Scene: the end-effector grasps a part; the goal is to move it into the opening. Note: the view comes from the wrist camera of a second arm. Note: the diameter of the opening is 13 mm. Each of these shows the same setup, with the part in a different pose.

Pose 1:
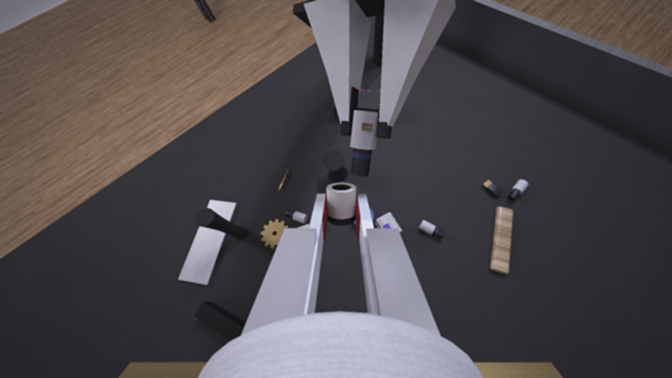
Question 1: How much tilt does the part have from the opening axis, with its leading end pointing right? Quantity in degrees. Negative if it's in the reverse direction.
-5

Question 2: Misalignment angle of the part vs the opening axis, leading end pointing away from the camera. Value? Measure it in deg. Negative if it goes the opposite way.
0

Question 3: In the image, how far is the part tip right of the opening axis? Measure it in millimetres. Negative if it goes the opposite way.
12.6
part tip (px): (359, 173)
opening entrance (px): (341, 187)

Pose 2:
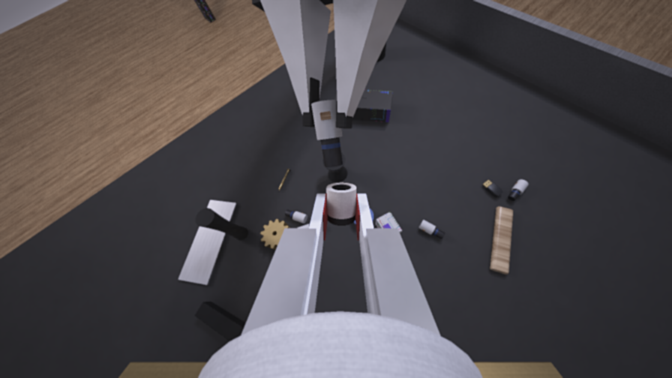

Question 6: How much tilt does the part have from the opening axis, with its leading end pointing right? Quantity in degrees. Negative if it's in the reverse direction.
8

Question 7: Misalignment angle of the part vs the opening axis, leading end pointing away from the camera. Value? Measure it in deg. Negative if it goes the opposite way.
-6

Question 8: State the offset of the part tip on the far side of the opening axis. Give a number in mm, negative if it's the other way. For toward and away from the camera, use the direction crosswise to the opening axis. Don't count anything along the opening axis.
0.2

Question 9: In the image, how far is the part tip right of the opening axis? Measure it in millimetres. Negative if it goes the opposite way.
-5.2
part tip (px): (333, 165)
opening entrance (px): (341, 187)

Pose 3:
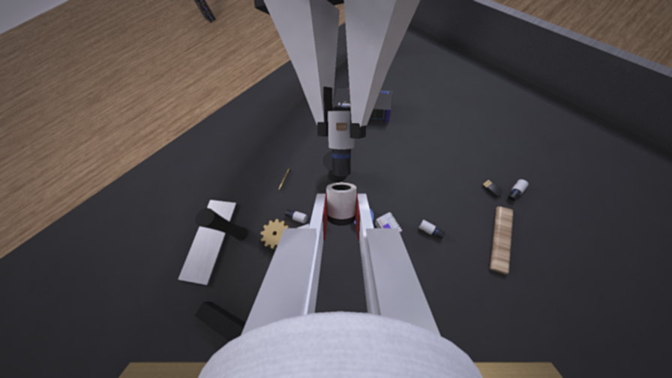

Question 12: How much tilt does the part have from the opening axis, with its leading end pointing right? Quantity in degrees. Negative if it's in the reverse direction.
0

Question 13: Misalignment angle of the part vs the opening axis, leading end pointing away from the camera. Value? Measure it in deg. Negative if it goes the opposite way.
0

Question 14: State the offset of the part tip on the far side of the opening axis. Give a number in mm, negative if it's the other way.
0.0

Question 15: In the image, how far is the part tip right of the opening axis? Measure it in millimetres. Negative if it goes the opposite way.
0.0
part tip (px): (341, 173)
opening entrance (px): (341, 187)

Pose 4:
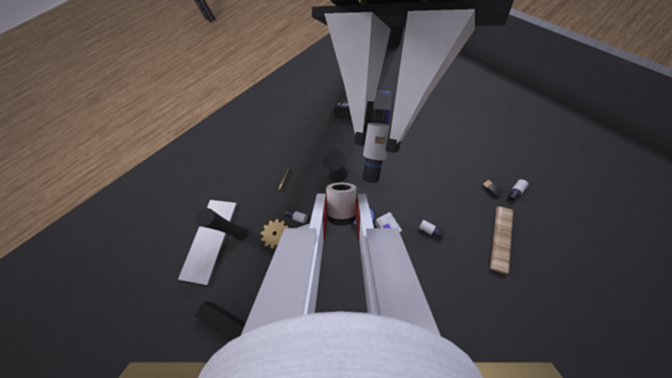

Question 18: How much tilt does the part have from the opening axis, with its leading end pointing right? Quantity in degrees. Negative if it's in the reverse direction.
-7

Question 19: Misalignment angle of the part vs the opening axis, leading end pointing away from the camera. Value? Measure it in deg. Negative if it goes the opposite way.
4

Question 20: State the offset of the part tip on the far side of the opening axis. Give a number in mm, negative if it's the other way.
15.9

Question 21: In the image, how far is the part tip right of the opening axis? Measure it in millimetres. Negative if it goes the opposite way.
21.2
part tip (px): (370, 180)
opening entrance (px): (341, 187)

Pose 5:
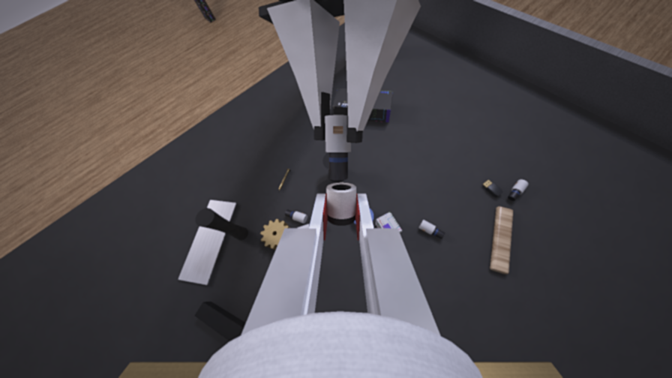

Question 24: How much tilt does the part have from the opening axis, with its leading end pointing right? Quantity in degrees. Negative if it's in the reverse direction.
0

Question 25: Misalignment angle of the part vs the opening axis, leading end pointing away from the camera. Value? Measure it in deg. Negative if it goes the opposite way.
-7

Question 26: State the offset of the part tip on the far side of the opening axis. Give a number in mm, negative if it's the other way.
-2.3

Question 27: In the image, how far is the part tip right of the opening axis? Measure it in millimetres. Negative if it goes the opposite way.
-1.9
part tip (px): (338, 178)
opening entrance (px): (341, 187)
